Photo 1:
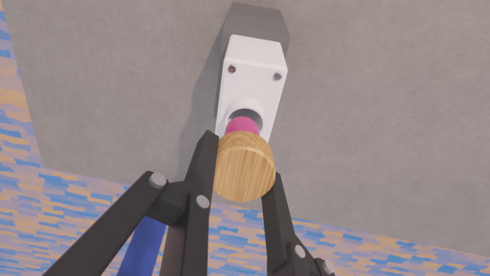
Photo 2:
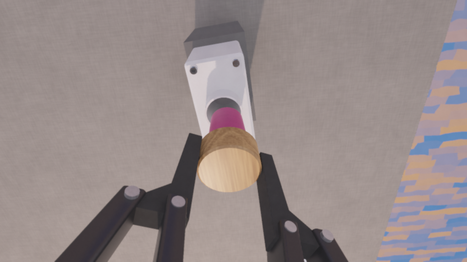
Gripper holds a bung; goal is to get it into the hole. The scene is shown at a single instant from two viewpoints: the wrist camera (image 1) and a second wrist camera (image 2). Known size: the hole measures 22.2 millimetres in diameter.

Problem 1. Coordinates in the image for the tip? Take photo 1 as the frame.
(241, 131)
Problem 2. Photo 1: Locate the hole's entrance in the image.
(244, 124)
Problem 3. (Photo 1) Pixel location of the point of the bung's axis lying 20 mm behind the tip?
(241, 149)
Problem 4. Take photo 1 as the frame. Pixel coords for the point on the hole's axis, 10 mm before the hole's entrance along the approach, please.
(244, 133)
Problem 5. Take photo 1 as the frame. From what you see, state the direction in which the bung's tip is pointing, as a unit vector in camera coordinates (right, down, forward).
[0.01, -0.48, 0.88]
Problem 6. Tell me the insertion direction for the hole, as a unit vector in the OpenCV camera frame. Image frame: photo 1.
[0.04, -0.58, 0.81]
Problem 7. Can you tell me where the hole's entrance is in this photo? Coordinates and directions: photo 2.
(223, 113)
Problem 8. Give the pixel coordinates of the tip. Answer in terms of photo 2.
(226, 121)
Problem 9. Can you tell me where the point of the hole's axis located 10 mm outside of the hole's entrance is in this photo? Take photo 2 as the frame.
(223, 120)
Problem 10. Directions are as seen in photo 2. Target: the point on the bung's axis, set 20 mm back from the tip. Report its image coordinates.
(227, 141)
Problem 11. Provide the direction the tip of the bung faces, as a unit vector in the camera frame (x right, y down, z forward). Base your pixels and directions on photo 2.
[-0.03, -0.57, 0.82]
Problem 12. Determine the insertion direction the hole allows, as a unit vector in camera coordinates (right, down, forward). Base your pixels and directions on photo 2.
[-0.02, -0.47, 0.88]
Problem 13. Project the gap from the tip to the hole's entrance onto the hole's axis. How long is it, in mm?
10 mm
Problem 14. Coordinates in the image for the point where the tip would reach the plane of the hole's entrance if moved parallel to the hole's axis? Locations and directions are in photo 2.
(226, 114)
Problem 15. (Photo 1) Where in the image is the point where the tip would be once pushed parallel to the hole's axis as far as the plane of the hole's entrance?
(242, 122)
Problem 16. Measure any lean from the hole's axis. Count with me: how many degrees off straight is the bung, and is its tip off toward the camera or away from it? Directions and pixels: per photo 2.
7 degrees, toward the camera.
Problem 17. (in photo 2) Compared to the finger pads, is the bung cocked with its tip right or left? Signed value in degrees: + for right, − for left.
-3
